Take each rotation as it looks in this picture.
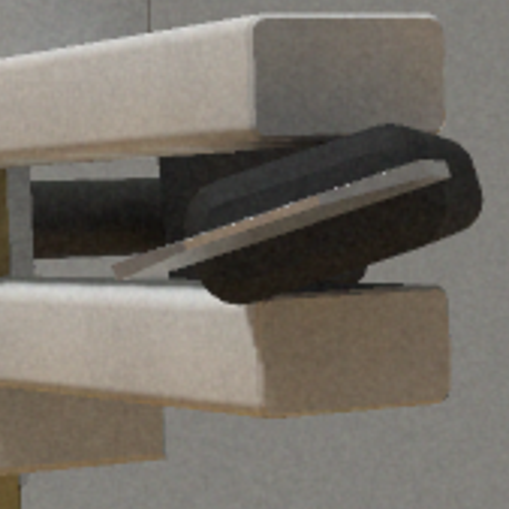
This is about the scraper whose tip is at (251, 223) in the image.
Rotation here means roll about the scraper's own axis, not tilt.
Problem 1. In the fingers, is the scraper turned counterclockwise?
Yes
